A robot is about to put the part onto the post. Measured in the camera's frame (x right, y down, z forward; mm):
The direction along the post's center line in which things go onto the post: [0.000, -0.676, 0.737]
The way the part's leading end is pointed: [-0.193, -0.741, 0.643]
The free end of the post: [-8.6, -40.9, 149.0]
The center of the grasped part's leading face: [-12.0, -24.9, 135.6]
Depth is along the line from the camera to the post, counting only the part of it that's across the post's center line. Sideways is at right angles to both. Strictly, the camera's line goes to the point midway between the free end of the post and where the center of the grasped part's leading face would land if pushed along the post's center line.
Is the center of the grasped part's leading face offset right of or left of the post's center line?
left

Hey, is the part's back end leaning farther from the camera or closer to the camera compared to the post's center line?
farther

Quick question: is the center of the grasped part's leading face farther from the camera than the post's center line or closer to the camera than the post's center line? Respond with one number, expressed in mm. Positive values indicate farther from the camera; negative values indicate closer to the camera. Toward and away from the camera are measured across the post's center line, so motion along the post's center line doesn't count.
3

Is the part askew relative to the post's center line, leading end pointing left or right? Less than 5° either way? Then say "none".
left
